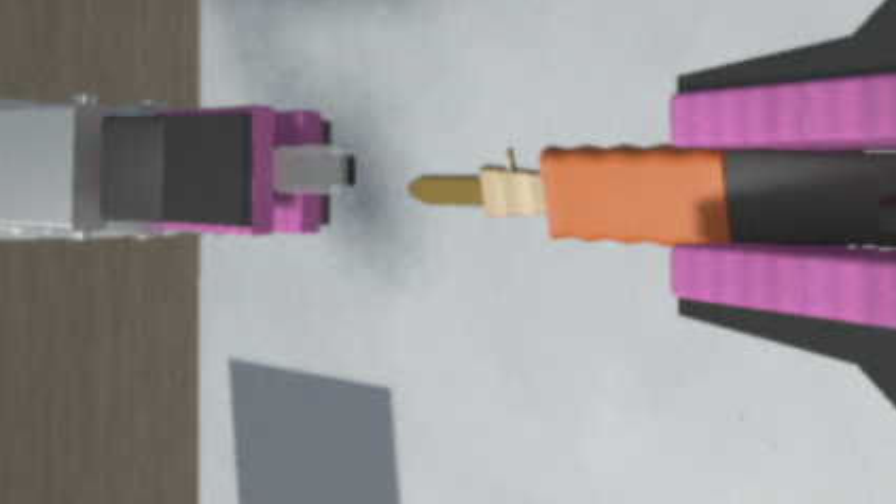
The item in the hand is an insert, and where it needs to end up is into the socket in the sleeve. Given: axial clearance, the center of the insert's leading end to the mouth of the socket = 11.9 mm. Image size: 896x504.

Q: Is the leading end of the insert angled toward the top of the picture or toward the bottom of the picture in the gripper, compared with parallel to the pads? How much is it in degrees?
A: 0°

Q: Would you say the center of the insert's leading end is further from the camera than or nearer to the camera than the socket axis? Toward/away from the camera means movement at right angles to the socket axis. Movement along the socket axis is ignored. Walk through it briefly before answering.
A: Leading end at (409, 189), socket at (351, 170)
Gap along the axis ≈ 11.9 mm
Pushed straight in, it lands at (345, 187)
Its miss has a component of 5.8 px nearer to the camera
Scale that way ≈ 3.6 px/mm
Offset = 5.8 / 3.6 = 1.6 mm
=> nearer

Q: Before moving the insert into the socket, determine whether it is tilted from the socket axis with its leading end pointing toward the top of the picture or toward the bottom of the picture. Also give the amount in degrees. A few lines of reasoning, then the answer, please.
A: Leading end at (409, 189)
50 mm back along its center line: (800, 198)
If it were straight, that would be at (800, 198)
The difference has a component of 0.0 px toward the bottom of the picture
At about 8.86 px/mm, that's 0.0 / 8.86 = 0.0 mm
Its back end leans asin(0.0 / 50) = 0° that way
=> 0°
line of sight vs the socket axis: 55°
